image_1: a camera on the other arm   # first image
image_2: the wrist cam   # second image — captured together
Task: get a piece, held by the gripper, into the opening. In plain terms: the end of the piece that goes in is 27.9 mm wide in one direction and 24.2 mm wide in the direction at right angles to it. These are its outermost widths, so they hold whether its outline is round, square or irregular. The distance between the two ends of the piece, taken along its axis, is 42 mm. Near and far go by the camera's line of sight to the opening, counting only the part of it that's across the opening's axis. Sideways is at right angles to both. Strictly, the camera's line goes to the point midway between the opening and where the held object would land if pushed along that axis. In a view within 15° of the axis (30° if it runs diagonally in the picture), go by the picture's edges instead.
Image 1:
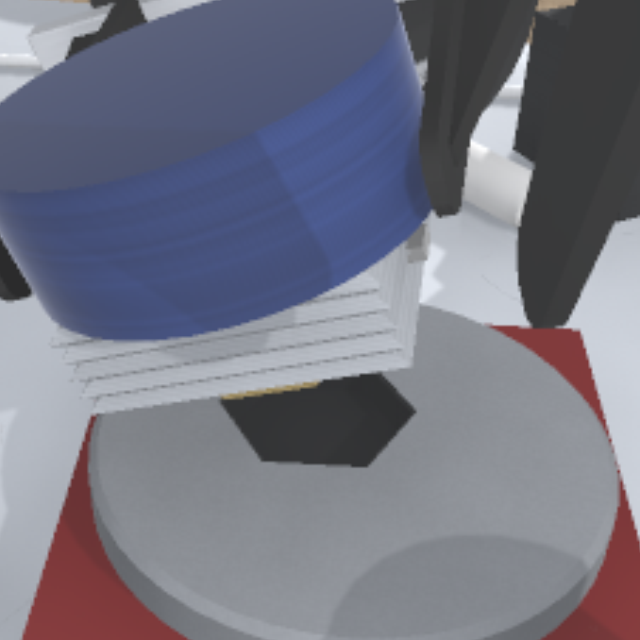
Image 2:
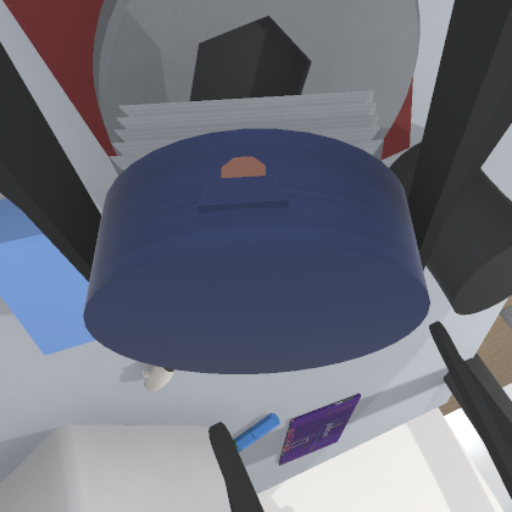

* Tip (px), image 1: (283,340)
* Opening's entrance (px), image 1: (317,406)
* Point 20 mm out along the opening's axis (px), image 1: (323,299)
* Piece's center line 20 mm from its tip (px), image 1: (234,227)
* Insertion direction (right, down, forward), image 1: [-0.03, 0.80, 0.60]
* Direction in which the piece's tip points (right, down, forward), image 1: [0.32, 0.75, 0.58]
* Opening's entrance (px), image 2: (250,87)
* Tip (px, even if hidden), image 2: (257,150)
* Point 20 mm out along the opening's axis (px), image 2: (284,137)
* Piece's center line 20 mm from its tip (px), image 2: (259,223)
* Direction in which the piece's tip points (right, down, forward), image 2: [-0.07, -0.87, 0.49]
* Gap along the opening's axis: 15.5 mm
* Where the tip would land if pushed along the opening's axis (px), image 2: (234,111)
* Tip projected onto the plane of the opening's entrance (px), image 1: (281,421)
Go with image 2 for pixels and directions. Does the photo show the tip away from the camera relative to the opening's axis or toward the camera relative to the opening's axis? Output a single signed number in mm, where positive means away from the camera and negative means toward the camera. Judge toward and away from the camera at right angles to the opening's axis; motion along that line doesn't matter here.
+2.8
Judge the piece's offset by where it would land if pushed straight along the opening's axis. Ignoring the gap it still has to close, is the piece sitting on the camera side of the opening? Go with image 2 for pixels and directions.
No
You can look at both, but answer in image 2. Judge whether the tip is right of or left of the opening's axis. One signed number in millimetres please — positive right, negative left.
-6.3
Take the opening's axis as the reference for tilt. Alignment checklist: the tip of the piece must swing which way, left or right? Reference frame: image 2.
left
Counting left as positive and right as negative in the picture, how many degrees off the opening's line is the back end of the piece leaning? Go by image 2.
20°
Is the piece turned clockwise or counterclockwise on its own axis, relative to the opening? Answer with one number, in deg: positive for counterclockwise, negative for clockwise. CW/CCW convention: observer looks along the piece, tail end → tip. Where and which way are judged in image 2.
-7
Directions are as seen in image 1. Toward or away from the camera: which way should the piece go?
Away from the camera
